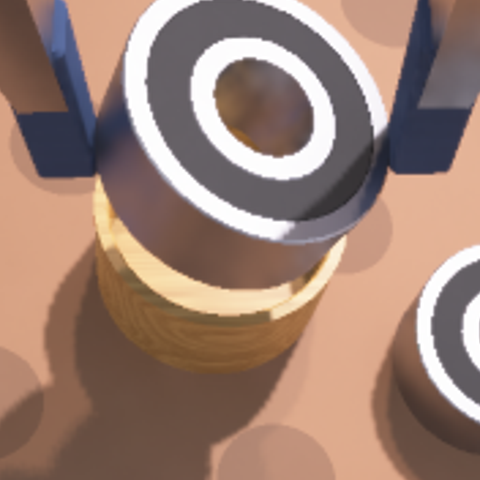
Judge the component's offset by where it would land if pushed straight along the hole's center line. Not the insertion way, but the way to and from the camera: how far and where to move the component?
7 mm farther from the camera
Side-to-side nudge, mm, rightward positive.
1 mm
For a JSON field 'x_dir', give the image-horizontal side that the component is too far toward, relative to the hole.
left
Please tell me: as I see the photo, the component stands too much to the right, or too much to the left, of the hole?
Too much to the left
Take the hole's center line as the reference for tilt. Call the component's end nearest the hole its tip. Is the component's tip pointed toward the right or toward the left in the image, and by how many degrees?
Toward the left, 14.6°
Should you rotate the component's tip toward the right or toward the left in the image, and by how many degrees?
Toward the right, 14.6°
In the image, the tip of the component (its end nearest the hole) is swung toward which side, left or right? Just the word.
left
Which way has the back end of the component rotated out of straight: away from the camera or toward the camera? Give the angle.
Away from the camera, 3.0°
